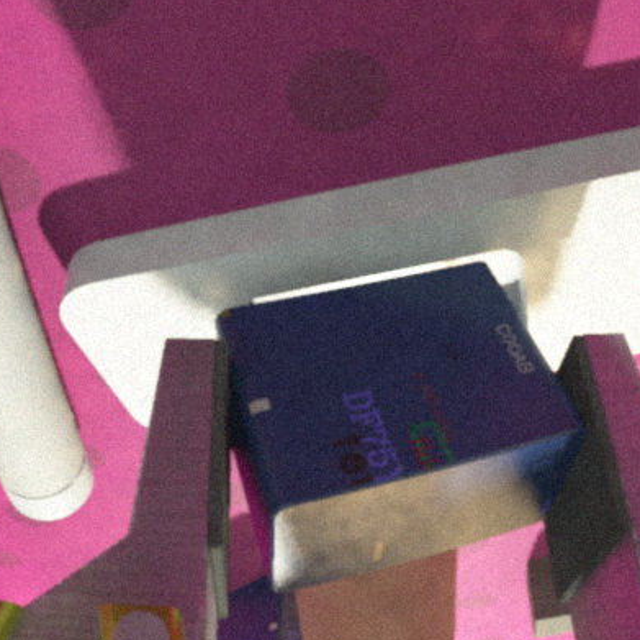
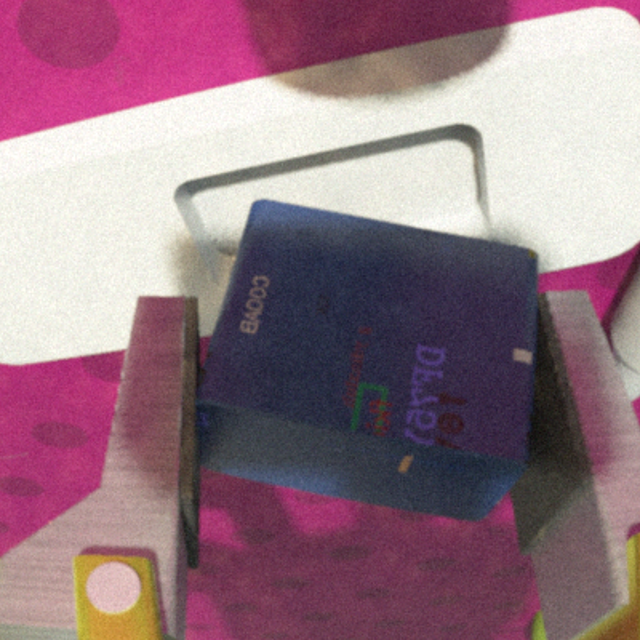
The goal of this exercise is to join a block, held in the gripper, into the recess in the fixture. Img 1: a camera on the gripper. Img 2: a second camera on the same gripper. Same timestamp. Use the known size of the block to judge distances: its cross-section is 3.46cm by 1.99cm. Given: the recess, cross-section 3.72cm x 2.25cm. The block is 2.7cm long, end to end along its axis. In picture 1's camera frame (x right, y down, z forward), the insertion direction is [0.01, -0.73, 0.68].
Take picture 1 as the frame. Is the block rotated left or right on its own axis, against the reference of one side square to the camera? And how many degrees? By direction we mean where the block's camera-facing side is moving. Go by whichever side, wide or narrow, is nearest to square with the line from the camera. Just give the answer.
right, 19°
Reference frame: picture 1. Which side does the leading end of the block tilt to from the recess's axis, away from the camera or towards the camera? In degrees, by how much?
away, 2°
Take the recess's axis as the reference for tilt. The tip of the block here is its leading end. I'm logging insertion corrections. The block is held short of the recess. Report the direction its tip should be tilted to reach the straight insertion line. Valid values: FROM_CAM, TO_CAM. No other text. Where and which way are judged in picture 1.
TO_CAM
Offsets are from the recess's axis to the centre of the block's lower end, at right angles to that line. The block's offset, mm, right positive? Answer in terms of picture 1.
-5.0 mm
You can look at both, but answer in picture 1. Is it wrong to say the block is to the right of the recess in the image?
Yes
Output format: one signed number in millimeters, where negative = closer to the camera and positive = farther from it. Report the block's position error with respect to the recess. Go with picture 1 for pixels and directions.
-5.4
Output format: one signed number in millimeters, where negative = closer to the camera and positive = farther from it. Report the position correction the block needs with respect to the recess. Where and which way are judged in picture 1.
5.4
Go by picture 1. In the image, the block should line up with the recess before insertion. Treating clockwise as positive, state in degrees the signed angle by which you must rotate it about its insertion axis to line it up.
-17°
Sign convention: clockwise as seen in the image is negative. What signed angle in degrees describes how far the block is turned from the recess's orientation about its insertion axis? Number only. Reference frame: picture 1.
-17
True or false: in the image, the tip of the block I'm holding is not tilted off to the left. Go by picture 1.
False
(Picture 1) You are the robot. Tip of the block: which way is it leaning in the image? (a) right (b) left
b
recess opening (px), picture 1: (390, 329)
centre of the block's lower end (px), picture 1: (352, 338)
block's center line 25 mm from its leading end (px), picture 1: (423, 505)
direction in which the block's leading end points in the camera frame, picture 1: [-0.23, -0.65, 0.73]
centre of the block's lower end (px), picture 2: (386, 270)
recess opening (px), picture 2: (339, 216)
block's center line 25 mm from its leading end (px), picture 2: (353, 455)
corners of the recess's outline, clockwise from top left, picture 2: (165, 184), (480, 118), (492, 243), (221, 295)
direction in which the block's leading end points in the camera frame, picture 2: [0.25, -0.76, 0.60]
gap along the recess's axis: 4.9 mm
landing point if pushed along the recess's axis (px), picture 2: (381, 240)
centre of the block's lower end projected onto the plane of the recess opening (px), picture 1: (349, 307)
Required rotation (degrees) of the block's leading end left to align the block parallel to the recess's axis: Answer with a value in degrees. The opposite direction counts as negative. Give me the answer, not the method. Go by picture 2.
+15
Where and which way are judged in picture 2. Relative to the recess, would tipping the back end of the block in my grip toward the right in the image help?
Yes
